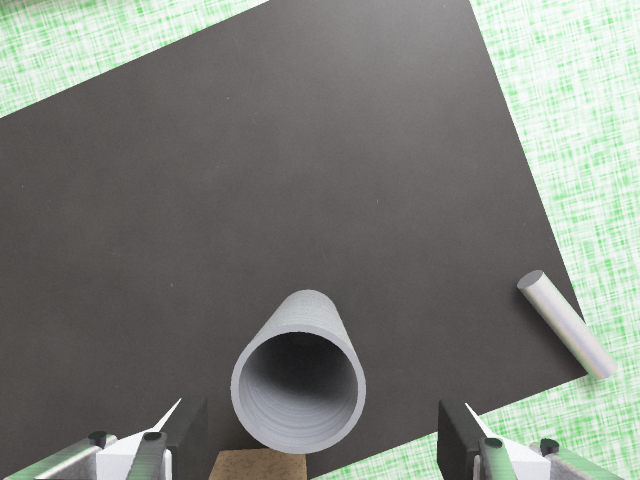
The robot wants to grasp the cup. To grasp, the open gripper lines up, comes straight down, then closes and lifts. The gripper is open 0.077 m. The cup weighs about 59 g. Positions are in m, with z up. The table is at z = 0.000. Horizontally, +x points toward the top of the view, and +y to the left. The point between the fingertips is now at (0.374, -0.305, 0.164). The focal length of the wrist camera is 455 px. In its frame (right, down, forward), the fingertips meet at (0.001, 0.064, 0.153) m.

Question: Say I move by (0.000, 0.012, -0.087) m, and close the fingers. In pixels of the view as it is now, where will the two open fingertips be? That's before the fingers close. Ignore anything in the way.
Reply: (227, 342) and (373, 344)

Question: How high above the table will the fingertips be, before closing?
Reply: 0.078 m

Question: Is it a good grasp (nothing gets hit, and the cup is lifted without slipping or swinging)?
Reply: Yes.

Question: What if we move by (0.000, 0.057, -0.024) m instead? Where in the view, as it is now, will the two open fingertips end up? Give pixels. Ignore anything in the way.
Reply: (78, 395) and (275, 398)

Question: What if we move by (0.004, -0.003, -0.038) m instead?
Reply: (239, 371) and (423, 374)
